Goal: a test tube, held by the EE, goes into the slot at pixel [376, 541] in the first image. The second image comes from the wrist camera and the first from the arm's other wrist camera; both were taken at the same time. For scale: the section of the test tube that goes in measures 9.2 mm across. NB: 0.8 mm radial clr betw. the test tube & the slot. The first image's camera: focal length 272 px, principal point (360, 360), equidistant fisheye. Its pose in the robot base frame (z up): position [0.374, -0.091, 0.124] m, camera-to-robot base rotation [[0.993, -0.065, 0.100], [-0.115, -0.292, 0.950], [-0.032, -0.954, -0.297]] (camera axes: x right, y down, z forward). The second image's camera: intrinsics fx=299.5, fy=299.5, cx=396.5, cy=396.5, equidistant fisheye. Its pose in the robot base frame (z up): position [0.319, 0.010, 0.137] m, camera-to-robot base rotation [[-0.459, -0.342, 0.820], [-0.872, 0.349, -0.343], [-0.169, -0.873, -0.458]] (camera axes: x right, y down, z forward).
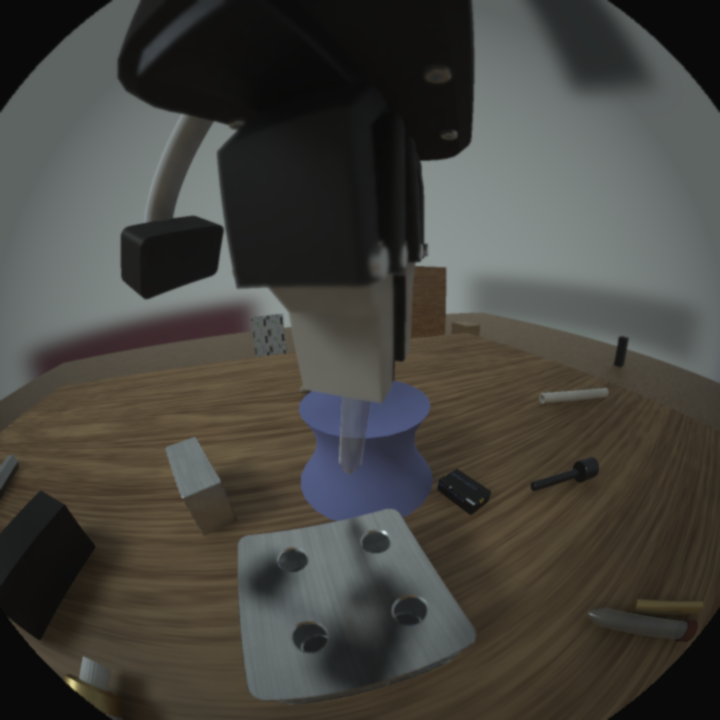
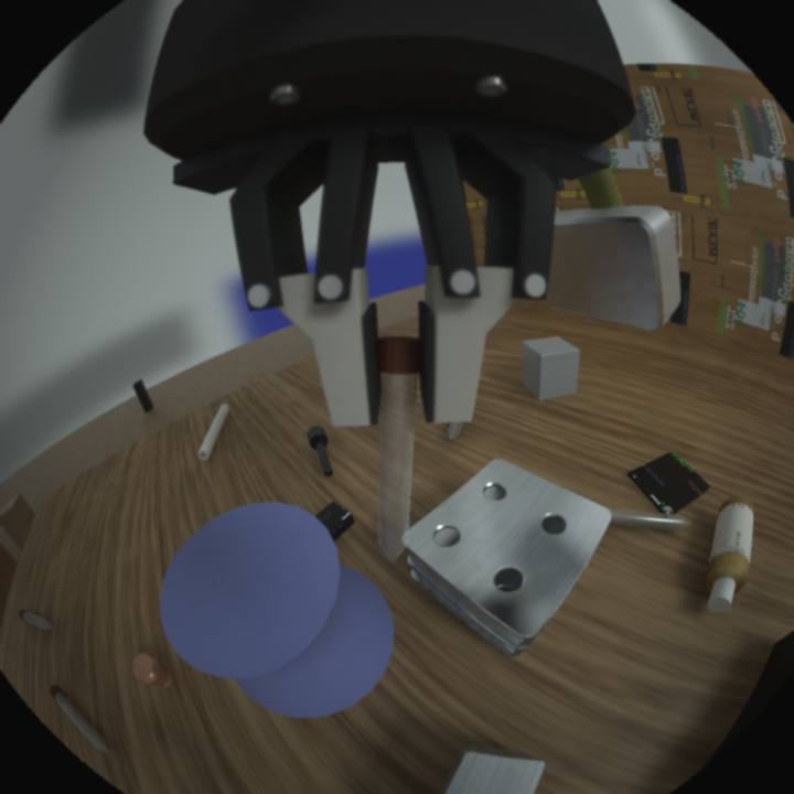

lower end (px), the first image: (349, 472)
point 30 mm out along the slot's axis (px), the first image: (376, 489)
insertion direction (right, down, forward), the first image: [0.03, 0.95, 0.30]
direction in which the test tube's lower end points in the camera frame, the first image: [-0.08, 0.84, 0.53]
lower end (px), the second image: (392, 558)
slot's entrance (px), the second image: (447, 535)
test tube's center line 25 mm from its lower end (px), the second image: (394, 502)
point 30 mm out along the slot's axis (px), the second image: (442, 486)
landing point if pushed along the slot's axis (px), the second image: (400, 578)
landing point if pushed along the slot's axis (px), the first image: (351, 497)
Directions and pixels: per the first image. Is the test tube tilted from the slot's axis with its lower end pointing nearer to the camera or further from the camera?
further
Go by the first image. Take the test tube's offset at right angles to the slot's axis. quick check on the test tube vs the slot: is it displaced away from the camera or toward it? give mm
away from the camera, 25.6 mm
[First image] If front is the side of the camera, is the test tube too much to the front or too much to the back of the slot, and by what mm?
Too much to the back, 25.6 mm.
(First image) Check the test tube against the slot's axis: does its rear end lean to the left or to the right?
right
